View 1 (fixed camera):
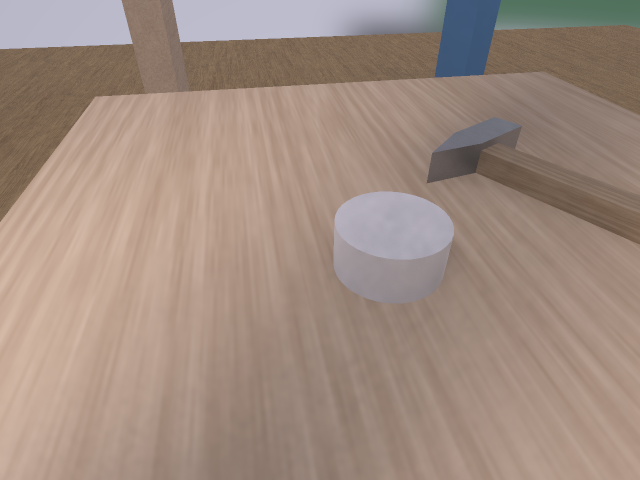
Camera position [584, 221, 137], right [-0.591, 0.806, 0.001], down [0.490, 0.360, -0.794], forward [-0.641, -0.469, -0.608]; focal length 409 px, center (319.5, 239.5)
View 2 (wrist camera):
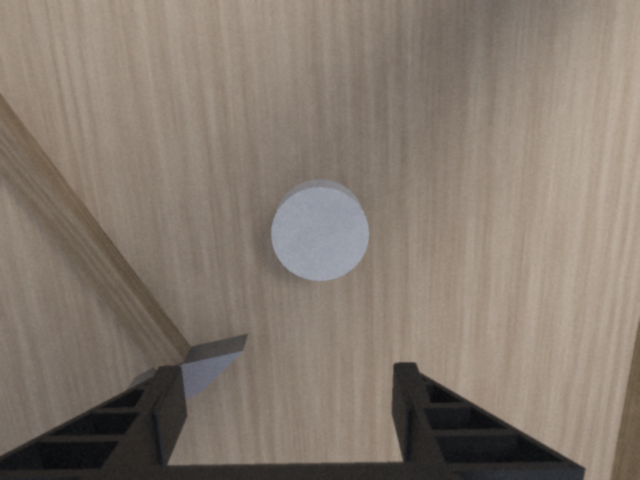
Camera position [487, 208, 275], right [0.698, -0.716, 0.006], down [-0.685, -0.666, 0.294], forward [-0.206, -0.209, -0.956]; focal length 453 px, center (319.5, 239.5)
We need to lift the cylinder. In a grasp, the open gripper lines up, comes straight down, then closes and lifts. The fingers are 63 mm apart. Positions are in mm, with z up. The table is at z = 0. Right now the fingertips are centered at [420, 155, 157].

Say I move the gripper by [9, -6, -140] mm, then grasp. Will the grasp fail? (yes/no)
no

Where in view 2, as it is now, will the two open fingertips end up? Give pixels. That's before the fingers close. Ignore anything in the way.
[267, 244] and [373, 242]

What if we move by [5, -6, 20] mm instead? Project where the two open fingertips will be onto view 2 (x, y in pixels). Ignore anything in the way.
[193, 440] and [432, 436]

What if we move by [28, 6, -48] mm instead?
[252, 262] and [413, 260]

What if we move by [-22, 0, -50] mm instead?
[184, 351] and [334, 349]

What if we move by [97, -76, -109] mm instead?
[472, 237] and [592, 235]

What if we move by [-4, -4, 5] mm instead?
[181, 417] and [393, 414]

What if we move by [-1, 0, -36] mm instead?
[209, 335] and [374, 333]
